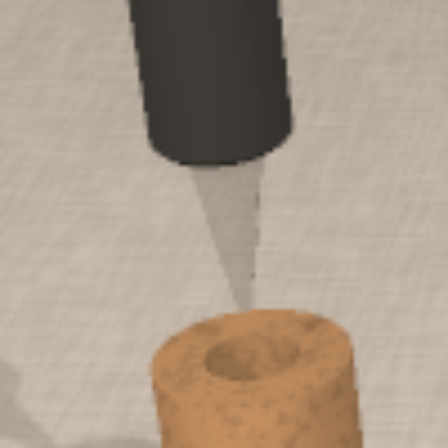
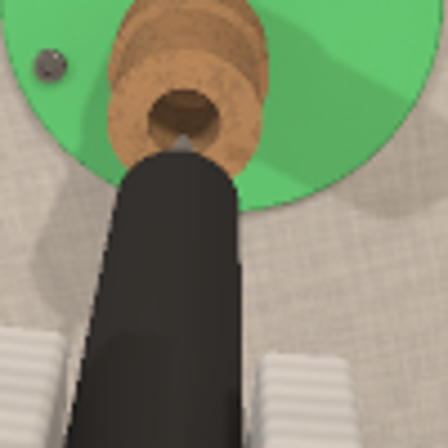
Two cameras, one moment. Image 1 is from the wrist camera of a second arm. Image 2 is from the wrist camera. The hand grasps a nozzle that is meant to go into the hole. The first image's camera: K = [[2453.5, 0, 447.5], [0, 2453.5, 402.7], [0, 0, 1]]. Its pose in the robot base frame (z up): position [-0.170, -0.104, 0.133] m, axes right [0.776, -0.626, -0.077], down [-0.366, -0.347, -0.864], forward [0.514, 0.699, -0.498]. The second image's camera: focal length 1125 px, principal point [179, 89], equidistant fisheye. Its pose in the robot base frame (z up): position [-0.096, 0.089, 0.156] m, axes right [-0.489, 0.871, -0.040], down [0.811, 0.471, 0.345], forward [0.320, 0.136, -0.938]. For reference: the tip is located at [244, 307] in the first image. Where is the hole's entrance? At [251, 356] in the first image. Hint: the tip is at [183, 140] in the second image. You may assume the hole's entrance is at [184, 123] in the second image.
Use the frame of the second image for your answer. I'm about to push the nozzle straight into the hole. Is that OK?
Yes. It's lined up and straight, so guide it straight in.
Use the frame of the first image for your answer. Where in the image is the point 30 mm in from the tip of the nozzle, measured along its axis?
[212, 69]
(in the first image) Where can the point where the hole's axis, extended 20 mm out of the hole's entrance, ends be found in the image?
[231, 204]
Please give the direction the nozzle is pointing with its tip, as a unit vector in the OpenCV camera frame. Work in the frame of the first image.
[0.08, 0.86, 0.50]
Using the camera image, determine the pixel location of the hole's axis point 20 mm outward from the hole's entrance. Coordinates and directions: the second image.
[178, 177]
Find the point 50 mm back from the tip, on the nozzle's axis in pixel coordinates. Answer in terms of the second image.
[166, 317]
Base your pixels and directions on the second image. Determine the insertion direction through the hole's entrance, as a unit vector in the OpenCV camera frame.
[0.04, -0.35, 0.94]
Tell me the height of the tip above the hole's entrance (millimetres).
6.5 mm
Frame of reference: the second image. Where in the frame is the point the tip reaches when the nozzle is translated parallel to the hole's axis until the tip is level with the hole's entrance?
[185, 124]
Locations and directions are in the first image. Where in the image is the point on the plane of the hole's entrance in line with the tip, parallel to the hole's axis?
[251, 355]
